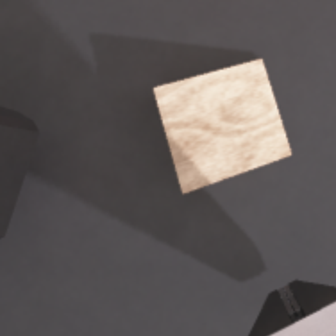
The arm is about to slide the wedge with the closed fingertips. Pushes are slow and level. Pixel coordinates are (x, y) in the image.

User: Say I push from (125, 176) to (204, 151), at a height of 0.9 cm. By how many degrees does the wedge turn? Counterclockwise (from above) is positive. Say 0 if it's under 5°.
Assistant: 18
